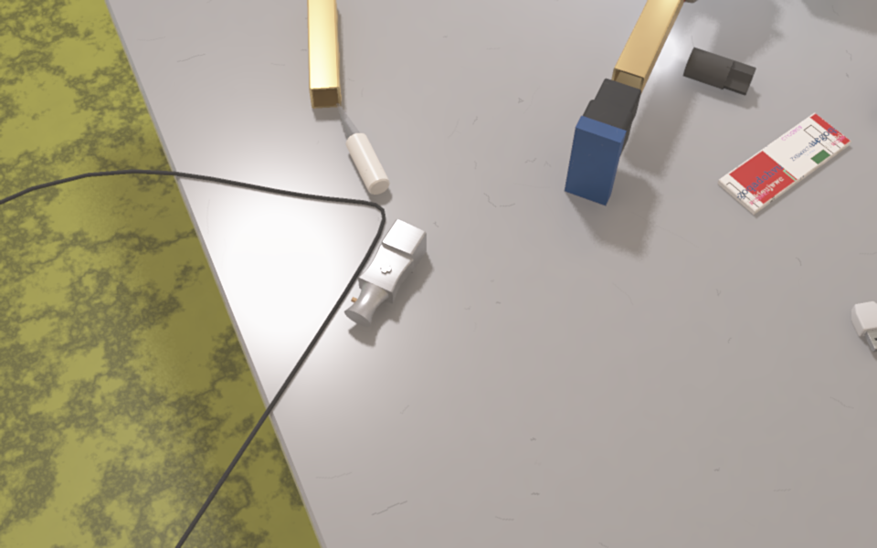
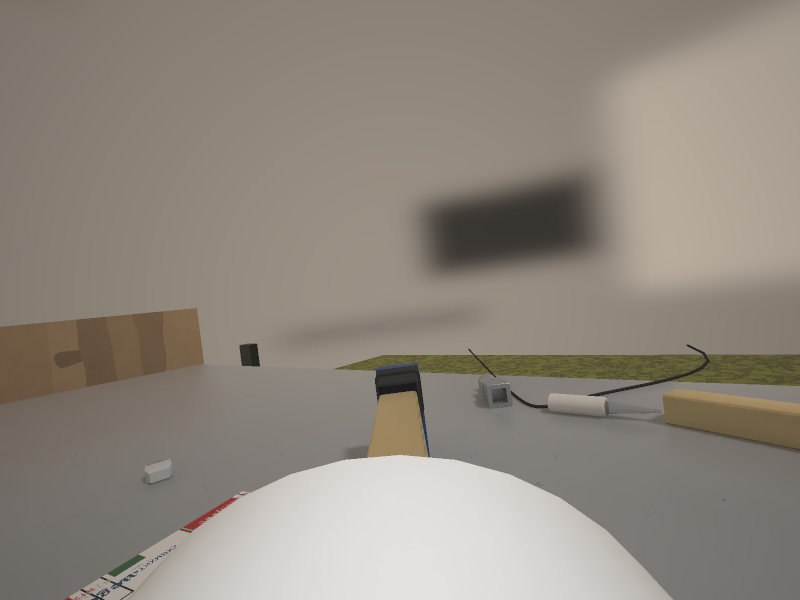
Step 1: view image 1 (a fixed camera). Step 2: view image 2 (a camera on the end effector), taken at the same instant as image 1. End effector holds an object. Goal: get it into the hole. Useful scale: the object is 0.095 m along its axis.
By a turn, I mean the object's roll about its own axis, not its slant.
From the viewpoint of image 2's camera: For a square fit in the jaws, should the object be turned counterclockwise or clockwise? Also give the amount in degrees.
clockwise, 7°
